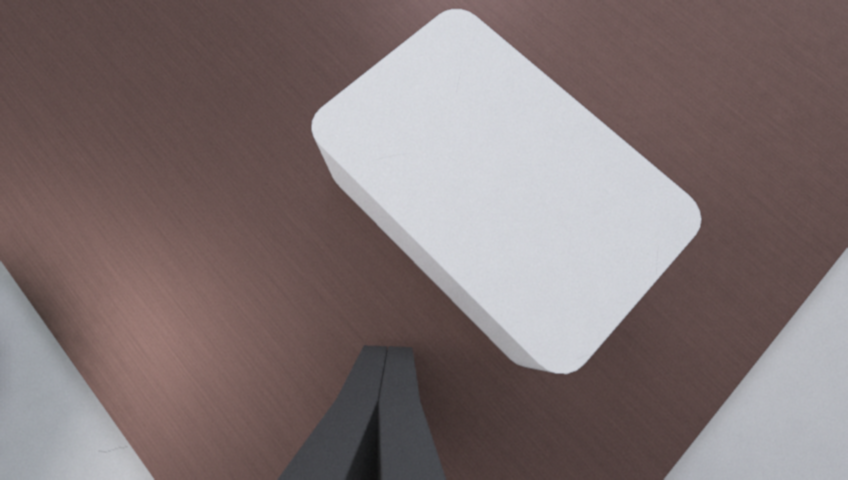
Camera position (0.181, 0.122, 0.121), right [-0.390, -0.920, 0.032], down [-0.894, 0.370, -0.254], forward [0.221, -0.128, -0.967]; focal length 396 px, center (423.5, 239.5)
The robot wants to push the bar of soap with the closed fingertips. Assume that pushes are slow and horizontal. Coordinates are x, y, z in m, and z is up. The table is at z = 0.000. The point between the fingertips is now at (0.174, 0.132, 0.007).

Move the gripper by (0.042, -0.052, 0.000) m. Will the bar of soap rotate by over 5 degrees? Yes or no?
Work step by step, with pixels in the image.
The push goes from (386, 382) to (493, 182).
In the image, it goes mostly up.
The center of mass is at (493, 188). Projected to the push's height, it's at (488, 197).
The push's line passes through the center of mass.
Pushing up, through the center of mass, slides it with almost no turn.
Answer: No
